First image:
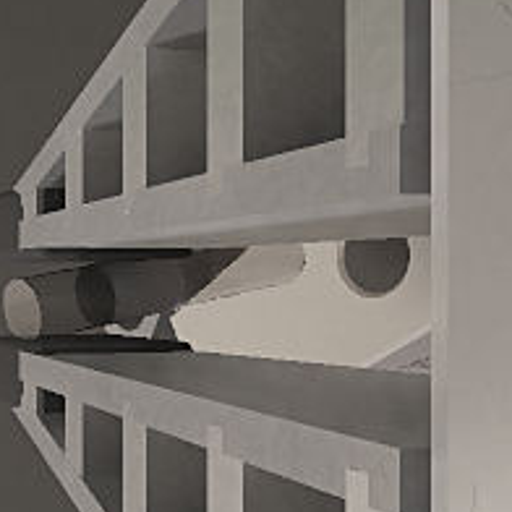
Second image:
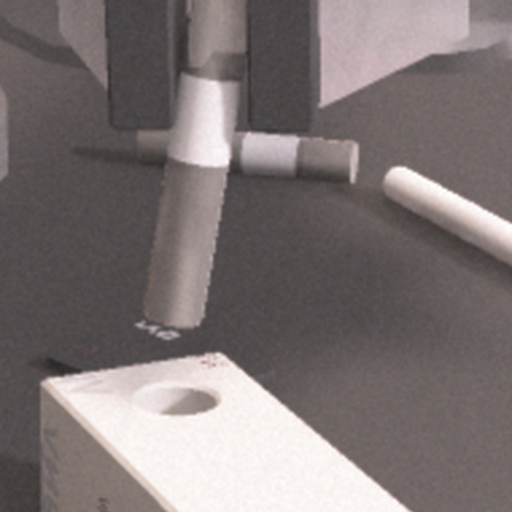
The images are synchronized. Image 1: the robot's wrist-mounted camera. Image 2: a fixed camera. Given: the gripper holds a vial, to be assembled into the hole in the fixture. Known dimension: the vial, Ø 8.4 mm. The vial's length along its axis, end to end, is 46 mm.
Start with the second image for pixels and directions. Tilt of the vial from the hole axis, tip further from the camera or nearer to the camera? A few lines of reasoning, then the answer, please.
If it were straight, the vial would be seen about 69° from end-on
It's seen about 75° from end-on
Its rear end leans 75 - 69 = 6° further from the camera, so its tip points nearer to the camera
So: Nearer
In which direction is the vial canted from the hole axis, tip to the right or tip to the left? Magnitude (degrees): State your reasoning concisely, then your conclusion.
Tip at x=172, y=319
30 mm back along its center line: x=206, y=109
If it were straight, that would be at x=173, y=112
The difference has a component of 32.5 px to the right
At about 7.35 px/mm, that's 32.5 / 7.35 = 4.4 mm
Its rear end leans asin(4.4 / 30) = 8° that way, so its tip points to the left
So: 8° left
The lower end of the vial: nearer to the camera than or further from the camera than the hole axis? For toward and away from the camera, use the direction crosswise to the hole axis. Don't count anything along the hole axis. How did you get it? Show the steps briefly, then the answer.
The second image: tip at x=172, y=319, hole at x=177, y=398
The first image: tip at x=283, y=255, hole at x=371, y=255
Let g be the gap along the axis, d the offset away from the second image's camera, and s the offset to the right in the second image
s ≈ -0.8 mm
In the second image it looks 11.1 mm out along the axis: 0.92 g + 0.39 d = 11.1
In the first image it looks 11.2 mm out along the axis: 0.68 g - 0.73 d - 0.1 s = 11.2
Solving: g = 13.3 mm, d = -2.9 mm
So: Nearer
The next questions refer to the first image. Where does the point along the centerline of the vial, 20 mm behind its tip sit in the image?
x=179, y=277
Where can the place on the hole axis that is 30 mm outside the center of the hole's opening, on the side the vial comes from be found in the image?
x=201, y=260
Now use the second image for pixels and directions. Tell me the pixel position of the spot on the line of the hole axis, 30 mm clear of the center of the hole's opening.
x=178, y=198
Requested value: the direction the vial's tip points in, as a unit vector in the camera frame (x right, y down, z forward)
[-0.16, 0.93, 0.33]
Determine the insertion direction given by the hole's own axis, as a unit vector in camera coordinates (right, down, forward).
[-0.01, 0.91, 0.42]
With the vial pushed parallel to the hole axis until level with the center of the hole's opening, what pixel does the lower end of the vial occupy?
x=171, y=406
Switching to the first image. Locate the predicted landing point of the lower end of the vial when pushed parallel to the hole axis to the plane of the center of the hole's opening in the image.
x=354, y=253
